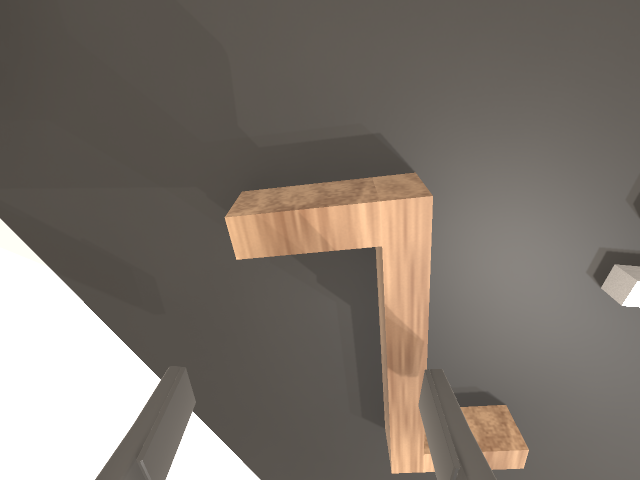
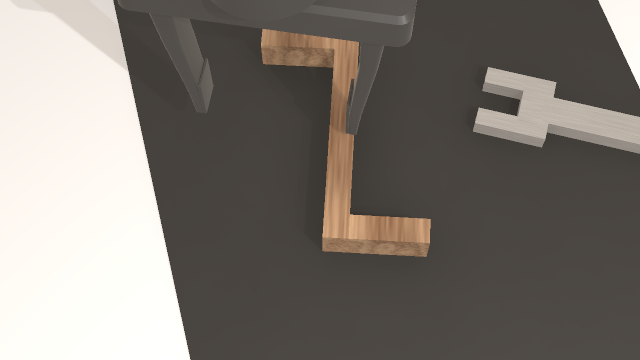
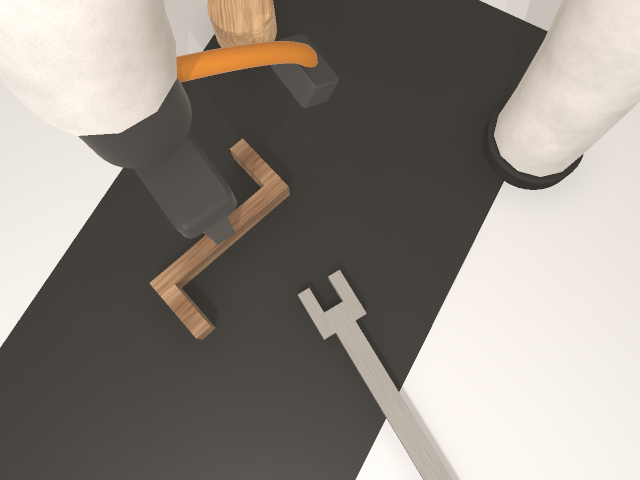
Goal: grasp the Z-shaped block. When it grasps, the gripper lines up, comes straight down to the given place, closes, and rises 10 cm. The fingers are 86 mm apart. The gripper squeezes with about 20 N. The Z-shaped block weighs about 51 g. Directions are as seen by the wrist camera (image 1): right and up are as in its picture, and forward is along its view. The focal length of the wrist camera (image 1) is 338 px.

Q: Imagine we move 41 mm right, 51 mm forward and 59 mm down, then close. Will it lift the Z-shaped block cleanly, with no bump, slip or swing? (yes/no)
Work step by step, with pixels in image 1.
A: Open fingertips: (304, 455) and (470, 458)
Their height above the table: 14 mm
Way in: a finger hits the Z-shaped block at (481, 468).
Answer: no

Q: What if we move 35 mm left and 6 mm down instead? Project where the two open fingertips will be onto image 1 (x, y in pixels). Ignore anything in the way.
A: (98, 401) and (326, 404)

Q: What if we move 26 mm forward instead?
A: (212, 360) and (403, 362)

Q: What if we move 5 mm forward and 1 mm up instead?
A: (196, 377) and (417, 379)
